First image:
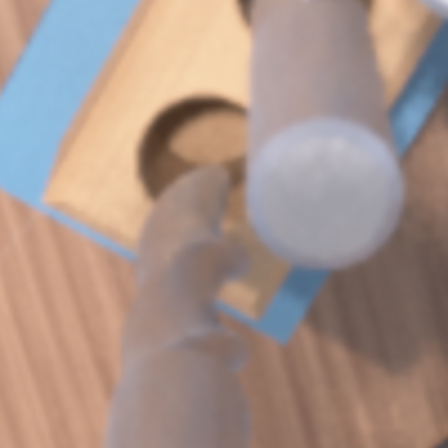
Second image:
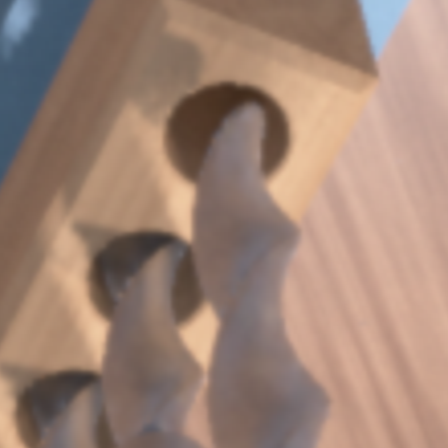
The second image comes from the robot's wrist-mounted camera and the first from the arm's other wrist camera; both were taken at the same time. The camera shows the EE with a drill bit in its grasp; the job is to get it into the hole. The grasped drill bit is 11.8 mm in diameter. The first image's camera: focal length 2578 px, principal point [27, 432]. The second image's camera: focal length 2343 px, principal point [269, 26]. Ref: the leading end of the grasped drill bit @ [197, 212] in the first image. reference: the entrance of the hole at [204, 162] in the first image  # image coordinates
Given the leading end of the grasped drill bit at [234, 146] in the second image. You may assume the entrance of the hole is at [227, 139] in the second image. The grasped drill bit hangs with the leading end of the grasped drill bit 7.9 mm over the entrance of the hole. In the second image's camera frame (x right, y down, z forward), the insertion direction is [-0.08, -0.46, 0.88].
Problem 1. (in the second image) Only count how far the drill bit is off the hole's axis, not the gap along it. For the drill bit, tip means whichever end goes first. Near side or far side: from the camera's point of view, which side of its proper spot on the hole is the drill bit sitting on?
Near side
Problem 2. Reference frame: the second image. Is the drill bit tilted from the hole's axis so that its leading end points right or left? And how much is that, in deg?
0°
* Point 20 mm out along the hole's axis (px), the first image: [200, 209]
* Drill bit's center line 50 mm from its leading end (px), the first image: [184, 357]
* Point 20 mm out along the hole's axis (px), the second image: [238, 232]
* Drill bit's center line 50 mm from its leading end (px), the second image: [270, 416]
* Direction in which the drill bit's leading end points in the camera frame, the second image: [-0.08, -0.46, 0.88]
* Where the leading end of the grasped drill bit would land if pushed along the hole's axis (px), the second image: [230, 112]
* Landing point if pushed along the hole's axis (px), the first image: [199, 194]
